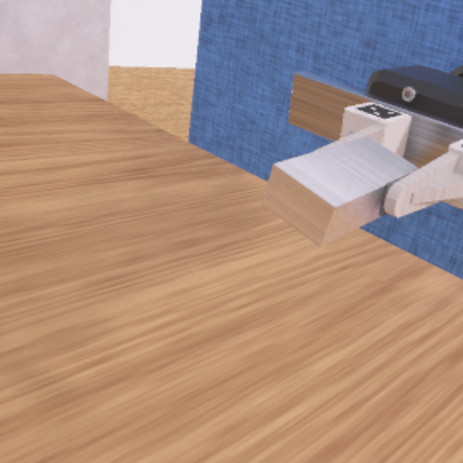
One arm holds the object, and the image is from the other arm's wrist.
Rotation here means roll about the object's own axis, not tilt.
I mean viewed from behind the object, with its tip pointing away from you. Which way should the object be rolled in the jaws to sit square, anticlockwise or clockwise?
Clockwise
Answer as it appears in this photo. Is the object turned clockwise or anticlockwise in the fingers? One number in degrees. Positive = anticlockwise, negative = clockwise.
-11.2
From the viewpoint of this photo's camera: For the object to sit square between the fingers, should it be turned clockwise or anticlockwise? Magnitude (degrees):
11.2° anticlockwise
